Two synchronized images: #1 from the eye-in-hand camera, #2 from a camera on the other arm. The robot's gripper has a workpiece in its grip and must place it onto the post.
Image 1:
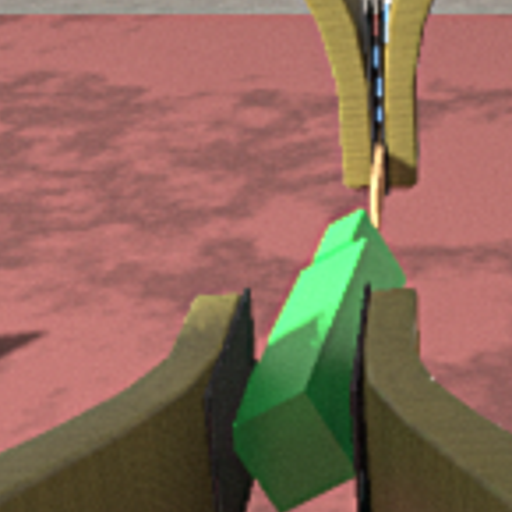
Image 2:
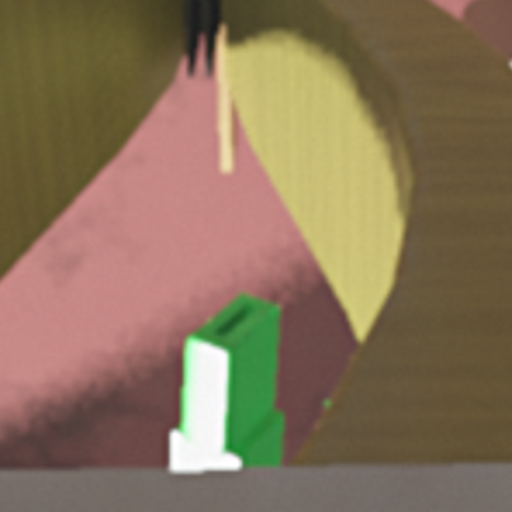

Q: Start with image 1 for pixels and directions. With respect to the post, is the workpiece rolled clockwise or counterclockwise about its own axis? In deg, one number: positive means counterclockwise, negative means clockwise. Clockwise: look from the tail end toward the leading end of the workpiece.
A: 28
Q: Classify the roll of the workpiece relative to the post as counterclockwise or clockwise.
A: Counterclockwise
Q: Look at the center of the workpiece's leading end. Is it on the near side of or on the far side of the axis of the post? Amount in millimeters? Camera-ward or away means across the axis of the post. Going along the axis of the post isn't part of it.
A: 0.0 mm
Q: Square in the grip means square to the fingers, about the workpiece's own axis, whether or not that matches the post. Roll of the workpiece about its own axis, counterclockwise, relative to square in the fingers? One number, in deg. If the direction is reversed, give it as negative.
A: 28
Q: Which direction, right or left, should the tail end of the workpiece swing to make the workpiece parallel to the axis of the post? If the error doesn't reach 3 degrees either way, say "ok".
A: Right
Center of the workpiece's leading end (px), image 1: [368, 253]
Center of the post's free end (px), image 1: [374, 208]
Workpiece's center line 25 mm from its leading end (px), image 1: [342, 322]
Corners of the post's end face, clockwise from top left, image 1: [369, 186], [377, 186], [379, 231], [372, 231]
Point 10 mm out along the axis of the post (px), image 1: [371, 229]
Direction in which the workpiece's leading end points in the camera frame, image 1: [0.04, -0.38, 0.93]
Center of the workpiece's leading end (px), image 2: [235, 320]
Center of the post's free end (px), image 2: [229, 158]
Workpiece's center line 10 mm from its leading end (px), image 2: [231, 397]
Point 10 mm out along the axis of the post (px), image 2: [232, 240]
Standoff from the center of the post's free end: 20.0 mm
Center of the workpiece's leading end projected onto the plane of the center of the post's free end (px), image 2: [229, 158]
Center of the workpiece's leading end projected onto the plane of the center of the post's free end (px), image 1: [375, 208]
